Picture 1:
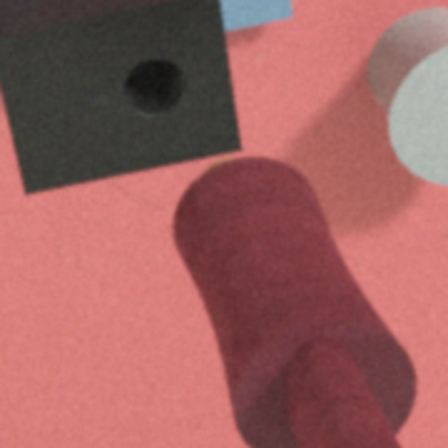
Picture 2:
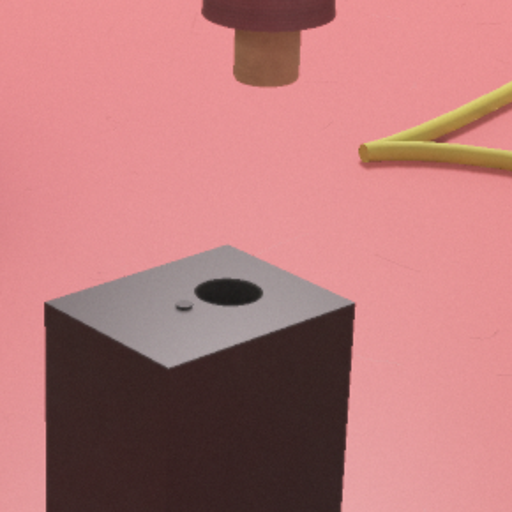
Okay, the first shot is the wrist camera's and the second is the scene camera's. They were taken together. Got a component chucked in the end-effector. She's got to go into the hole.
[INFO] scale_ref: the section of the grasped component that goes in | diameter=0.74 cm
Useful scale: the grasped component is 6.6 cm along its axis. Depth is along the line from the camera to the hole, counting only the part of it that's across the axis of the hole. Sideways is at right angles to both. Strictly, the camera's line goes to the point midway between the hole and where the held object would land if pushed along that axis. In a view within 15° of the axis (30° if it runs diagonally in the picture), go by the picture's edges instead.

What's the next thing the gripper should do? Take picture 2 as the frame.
Shift the component 3 mm to the left and 2 mm nearer to the camera. Then push it straight in.
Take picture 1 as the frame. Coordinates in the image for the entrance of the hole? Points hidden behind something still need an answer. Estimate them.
[154, 87]
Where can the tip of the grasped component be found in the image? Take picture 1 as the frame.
[230, 187]
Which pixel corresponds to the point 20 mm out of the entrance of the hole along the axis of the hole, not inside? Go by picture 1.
[183, 165]
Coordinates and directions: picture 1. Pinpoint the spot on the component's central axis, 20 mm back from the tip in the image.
[278, 293]
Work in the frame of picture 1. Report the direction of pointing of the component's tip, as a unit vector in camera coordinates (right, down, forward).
[-0.05, -0.38, 0.92]
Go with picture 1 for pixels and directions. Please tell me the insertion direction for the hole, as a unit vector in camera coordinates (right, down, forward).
[-0.04, -0.40, 0.92]
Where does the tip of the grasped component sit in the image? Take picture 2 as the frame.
[266, 77]
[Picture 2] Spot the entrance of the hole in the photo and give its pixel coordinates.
[228, 292]
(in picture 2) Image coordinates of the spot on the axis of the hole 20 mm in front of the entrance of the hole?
[234, 128]
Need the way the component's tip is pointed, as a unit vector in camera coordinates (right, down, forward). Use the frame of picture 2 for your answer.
[0.00, 0.88, 0.48]
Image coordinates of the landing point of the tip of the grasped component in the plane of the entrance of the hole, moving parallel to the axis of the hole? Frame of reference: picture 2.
[257, 285]
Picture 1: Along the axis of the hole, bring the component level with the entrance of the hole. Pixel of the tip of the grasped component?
[186, 85]
